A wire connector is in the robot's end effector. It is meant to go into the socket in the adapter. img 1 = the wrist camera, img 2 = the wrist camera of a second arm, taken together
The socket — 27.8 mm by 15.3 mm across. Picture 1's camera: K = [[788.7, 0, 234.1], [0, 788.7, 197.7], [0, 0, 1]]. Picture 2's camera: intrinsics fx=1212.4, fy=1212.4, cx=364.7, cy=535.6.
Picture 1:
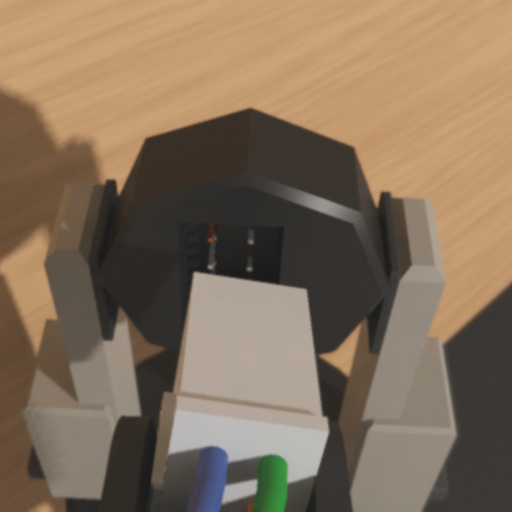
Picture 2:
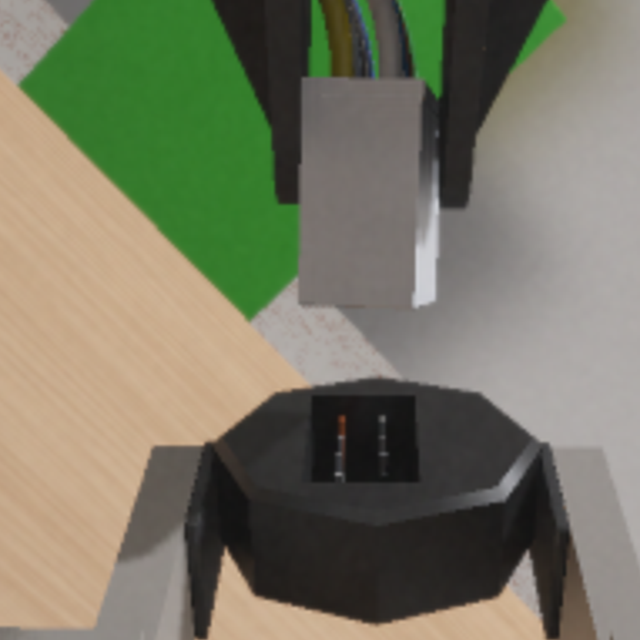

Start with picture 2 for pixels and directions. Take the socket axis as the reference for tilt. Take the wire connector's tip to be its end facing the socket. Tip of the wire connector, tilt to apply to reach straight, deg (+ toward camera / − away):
-17°
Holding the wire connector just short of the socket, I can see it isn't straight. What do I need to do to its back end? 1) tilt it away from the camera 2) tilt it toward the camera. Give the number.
2
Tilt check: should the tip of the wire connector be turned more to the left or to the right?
right
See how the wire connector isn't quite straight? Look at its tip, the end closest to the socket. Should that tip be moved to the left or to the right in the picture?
Right
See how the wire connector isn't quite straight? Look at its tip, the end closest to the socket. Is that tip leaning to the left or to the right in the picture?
Left
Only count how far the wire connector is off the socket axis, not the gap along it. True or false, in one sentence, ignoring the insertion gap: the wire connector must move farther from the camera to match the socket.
False, it must not move farther from the camera.
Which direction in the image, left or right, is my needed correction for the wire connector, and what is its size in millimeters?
Left, 1.3 mm
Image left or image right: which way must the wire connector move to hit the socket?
Image left
